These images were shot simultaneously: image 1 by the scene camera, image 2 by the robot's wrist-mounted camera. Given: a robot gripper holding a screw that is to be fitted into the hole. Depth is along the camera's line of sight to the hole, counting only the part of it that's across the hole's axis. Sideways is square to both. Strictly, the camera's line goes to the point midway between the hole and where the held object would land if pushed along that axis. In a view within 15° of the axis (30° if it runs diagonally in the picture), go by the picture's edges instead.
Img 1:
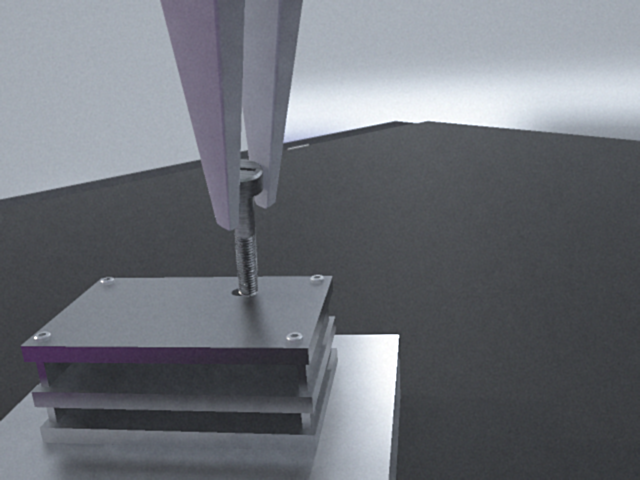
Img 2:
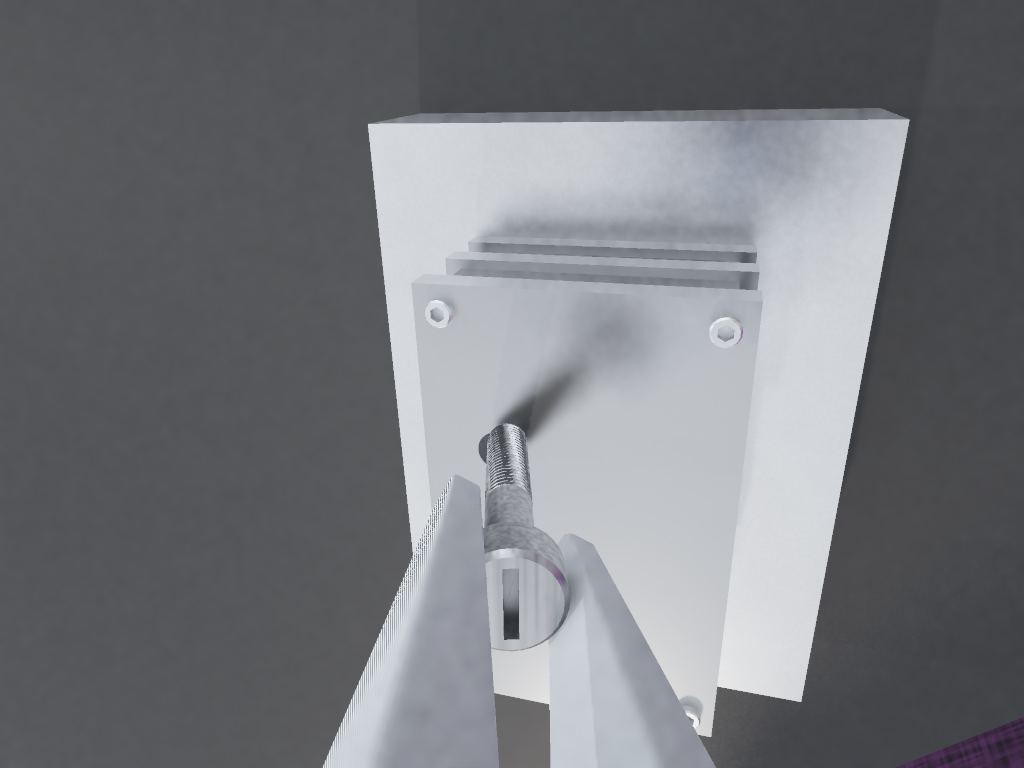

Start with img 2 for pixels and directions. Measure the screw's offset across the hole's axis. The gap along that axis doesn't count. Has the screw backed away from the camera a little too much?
No

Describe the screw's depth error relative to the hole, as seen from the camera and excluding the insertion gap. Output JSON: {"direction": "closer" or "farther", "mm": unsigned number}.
{"direction": "closer", "mm": 4.1}

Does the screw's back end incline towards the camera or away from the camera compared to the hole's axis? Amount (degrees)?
towards, 14 deg

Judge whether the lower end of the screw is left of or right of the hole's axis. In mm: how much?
right, 0.4 mm

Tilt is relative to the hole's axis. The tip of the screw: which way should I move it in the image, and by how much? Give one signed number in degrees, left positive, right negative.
-11°

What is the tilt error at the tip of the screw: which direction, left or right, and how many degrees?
Left, 11°
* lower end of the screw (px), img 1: [248, 290]
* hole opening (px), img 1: [242, 291]
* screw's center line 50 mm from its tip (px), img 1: [242, 183]
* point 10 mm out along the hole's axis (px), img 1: [239, 268]
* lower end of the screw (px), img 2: [507, 440]
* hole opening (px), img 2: [498, 451]
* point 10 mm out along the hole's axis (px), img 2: [484, 476]
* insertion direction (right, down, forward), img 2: [0.27, -0.40, 0.87]
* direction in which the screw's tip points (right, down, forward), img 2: [-0.02, -0.30, 0.96]
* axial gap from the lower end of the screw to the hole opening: 1.3 mm
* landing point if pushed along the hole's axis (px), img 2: [508, 437]
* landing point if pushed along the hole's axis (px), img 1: [248, 293]
